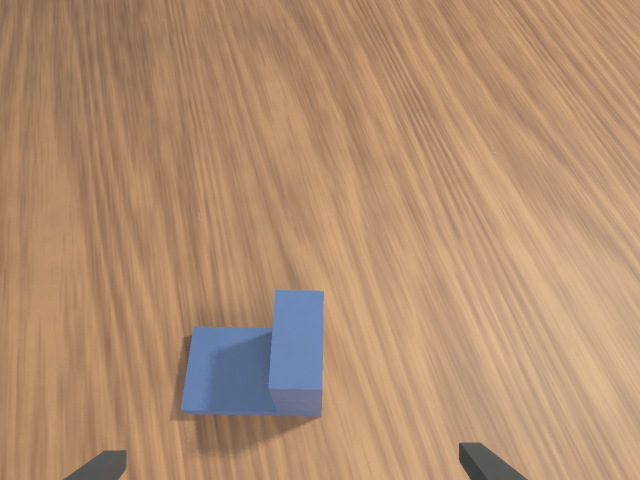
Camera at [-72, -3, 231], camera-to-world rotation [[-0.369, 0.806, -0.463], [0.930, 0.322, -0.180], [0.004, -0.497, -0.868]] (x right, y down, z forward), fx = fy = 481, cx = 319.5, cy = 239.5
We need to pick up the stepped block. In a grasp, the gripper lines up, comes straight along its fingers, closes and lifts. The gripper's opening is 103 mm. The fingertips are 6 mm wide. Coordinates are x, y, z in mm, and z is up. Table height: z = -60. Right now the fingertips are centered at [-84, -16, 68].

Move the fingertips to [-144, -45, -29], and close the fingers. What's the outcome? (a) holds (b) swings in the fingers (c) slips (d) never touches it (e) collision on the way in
a
